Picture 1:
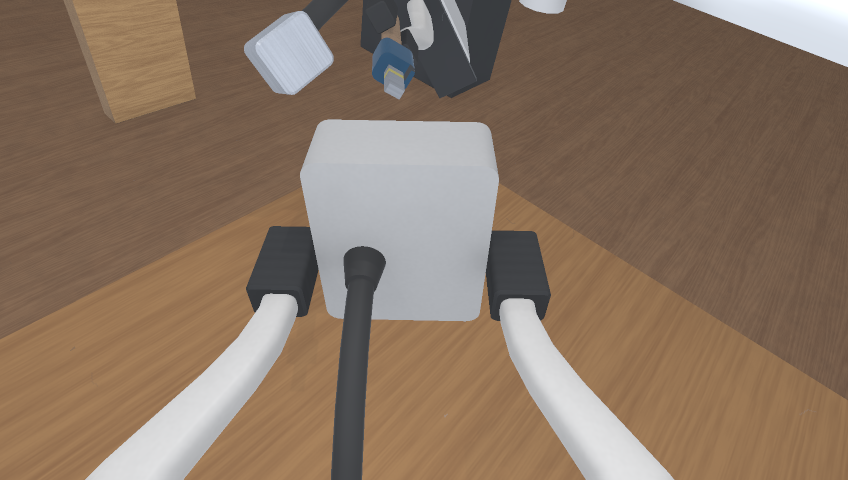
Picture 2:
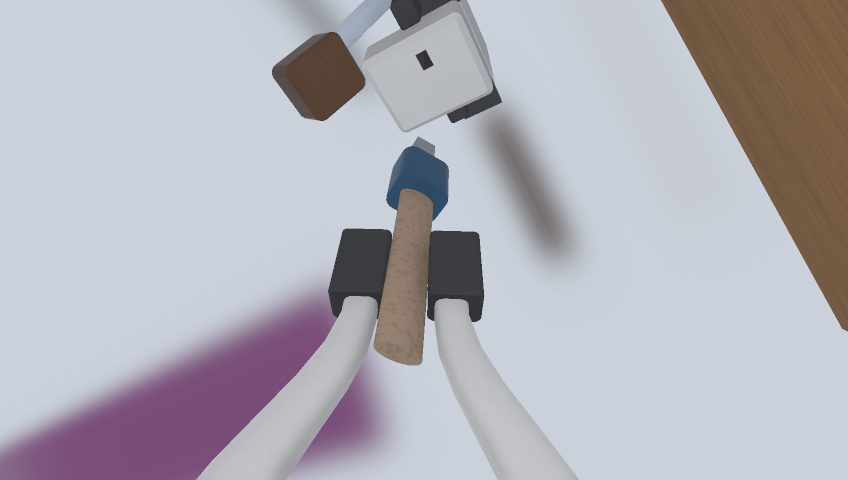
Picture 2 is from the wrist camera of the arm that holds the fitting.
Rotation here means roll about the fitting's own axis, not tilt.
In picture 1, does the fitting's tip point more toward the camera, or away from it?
Toward
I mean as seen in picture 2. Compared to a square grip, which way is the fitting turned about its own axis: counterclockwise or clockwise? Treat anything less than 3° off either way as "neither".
Clockwise
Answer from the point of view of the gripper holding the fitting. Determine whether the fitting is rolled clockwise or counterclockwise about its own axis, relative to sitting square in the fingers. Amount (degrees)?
Clockwise, 30°
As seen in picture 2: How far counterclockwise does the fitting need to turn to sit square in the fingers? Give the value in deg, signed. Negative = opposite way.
30
